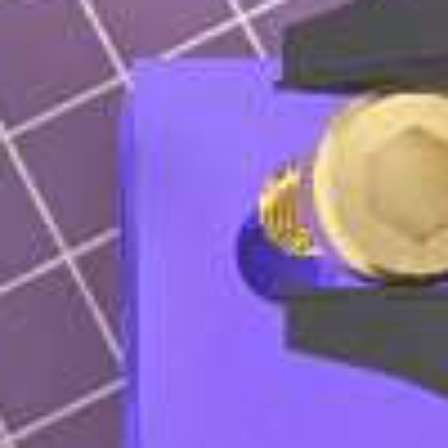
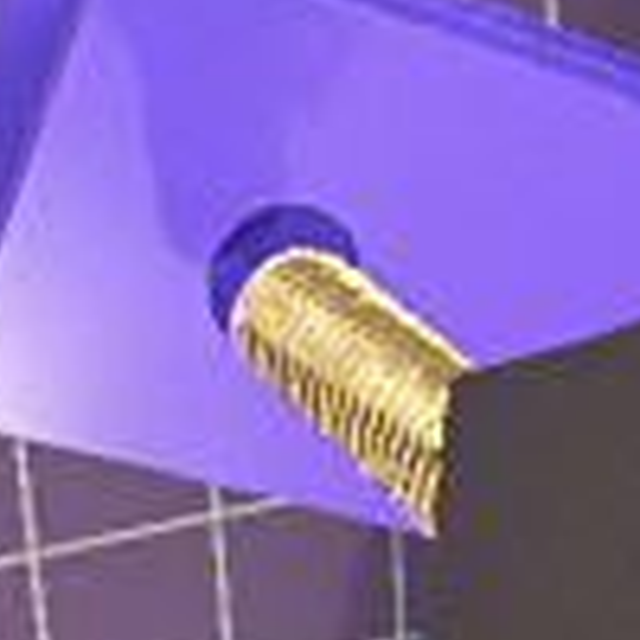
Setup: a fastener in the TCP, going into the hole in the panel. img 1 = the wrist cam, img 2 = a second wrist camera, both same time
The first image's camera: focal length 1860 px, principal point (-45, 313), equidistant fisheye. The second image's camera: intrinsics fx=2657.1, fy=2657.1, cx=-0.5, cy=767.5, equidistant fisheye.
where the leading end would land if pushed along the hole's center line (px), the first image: (291, 221)
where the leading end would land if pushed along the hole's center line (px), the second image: (245, 265)
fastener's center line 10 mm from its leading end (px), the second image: (376, 384)
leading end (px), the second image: (293, 312)
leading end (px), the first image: (305, 208)
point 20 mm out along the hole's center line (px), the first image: (327, 219)
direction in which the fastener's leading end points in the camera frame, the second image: [-0.35, -0.51, 0.79]
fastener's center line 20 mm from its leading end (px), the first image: (348, 198)
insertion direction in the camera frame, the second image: [-0.25, -0.49, 0.83]
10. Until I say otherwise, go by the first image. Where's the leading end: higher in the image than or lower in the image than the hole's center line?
higher
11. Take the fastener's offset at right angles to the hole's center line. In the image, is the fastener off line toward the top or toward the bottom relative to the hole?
Toward the top
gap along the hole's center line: 8 mm
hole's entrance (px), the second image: (284, 280)
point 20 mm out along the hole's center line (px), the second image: (414, 410)
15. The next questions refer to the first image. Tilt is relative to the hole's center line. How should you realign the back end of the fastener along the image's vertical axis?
Tilt it up
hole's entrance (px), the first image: (289, 252)
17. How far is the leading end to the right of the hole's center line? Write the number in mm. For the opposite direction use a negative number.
0
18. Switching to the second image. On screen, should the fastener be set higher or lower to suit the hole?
lower
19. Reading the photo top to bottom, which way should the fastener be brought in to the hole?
Toward the bottom
